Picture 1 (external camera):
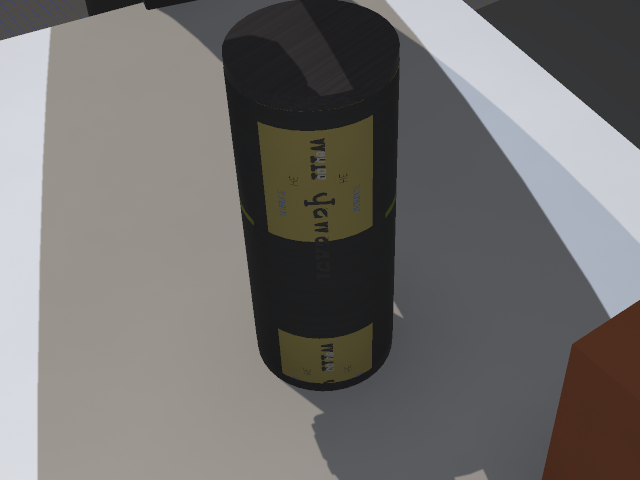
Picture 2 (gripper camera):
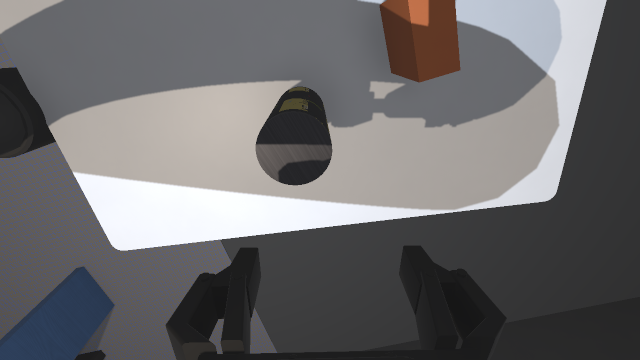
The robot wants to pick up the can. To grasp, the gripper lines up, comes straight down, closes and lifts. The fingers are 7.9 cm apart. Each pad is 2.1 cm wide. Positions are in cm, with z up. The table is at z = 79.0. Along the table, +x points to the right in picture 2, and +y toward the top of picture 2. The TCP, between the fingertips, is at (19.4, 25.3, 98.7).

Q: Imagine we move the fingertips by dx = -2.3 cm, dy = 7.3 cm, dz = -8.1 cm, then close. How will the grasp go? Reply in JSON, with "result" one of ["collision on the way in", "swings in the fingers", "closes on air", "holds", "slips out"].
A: {"result": "slips out"}

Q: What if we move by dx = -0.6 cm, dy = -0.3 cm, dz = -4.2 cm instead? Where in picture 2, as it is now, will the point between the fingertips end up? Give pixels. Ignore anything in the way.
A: (318, 224)

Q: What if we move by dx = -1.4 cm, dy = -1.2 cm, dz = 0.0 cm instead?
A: (305, 278)

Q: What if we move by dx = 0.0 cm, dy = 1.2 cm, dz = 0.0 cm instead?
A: (331, 243)

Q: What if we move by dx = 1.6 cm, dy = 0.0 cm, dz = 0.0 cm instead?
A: (359, 261)

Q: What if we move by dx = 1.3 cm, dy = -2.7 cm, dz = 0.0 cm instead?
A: (352, 296)

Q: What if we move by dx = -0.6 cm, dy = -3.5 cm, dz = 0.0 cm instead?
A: (319, 306)

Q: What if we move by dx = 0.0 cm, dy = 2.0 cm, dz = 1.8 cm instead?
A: (333, 254)

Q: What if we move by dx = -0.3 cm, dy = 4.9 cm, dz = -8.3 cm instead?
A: (321, 135)
